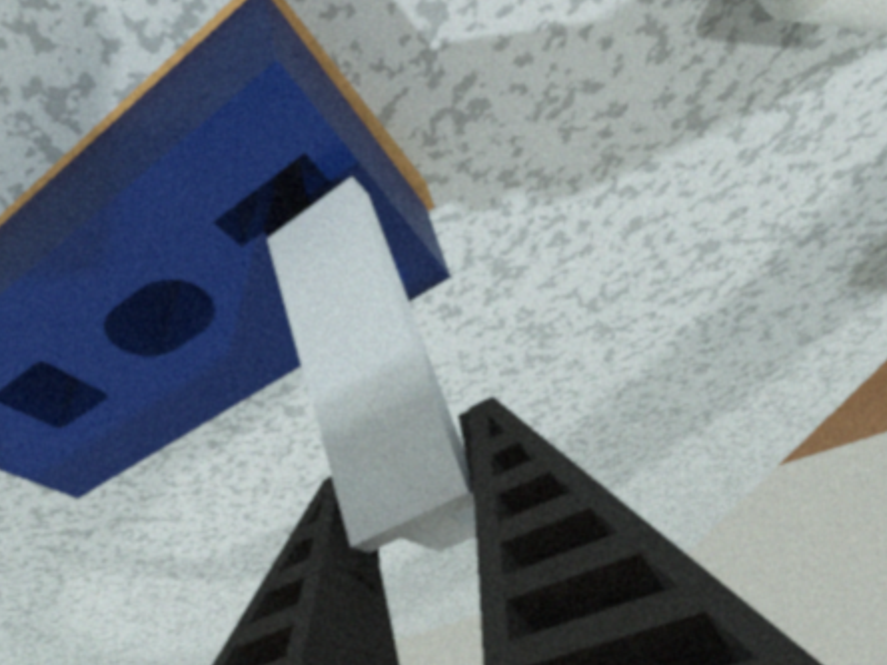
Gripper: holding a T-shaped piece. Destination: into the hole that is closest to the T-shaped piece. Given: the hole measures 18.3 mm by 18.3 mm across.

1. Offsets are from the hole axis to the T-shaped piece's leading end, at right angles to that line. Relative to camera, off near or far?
Far
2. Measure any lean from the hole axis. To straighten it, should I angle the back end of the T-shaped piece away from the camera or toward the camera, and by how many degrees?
Toward the camera, 5 degrees
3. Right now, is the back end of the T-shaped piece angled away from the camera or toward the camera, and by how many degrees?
Away from the camera, 5 degrees
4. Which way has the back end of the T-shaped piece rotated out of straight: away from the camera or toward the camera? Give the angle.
Away from the camera, 5°
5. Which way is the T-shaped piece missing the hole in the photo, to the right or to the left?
It's missing it to the right.
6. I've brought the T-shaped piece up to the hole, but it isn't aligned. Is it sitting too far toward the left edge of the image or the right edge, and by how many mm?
The right edge, 6.4 mm
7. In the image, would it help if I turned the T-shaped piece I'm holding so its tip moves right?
Yes
